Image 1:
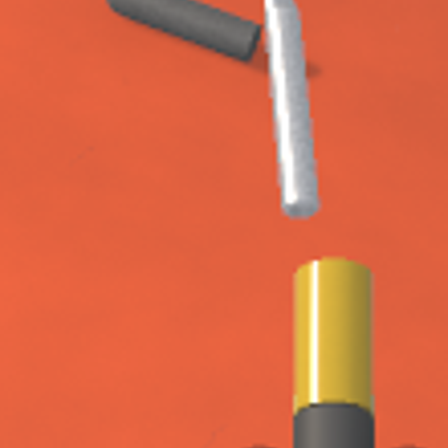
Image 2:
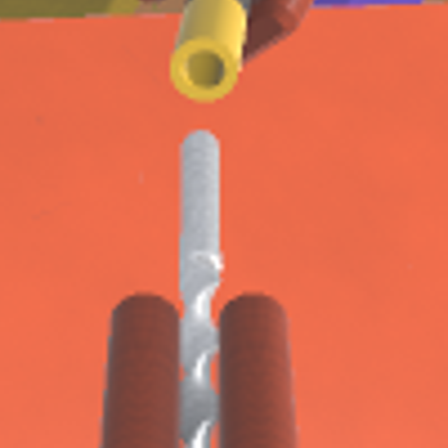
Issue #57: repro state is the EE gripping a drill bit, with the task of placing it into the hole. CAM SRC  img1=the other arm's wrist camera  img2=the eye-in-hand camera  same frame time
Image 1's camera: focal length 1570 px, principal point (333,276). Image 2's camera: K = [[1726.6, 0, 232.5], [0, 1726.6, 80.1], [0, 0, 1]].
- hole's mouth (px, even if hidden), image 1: (333,275)
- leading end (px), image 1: (301,211)
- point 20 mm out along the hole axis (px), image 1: (333,97)
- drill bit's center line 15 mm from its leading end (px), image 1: (288,83)
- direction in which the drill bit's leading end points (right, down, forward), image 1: [0.10, 0.90, -0.42]
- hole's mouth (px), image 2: (203,70)
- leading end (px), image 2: (200,145)
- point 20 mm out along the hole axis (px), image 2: (186,152)
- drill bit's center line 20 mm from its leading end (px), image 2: (200,248)
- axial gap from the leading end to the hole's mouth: 8.7 mm
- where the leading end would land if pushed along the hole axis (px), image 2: (207,109)
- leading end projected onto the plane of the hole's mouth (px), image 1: (300,290)
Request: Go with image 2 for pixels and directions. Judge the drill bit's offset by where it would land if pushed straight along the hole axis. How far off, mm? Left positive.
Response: -1.2 mm
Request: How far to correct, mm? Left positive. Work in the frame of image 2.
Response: 1.2 mm
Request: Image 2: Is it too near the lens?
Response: No
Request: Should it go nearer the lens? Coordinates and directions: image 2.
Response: Yes
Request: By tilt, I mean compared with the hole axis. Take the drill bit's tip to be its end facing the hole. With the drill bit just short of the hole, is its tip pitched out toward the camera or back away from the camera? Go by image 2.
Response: Out toward the camera
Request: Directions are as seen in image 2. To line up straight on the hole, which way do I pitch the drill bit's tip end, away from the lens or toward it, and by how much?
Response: Away from the lens, 2°
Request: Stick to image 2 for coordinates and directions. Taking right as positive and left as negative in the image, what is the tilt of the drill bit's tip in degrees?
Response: -5°
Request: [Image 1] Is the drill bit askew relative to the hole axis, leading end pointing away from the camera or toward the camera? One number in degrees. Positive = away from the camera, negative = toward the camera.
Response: 1
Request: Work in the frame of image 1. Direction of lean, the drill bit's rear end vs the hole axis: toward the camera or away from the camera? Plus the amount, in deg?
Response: 1° toward
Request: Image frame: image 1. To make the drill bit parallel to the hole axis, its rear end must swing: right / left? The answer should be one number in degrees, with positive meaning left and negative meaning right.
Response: -5
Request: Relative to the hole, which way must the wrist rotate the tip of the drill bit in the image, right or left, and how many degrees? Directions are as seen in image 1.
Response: Left, 5 degrees
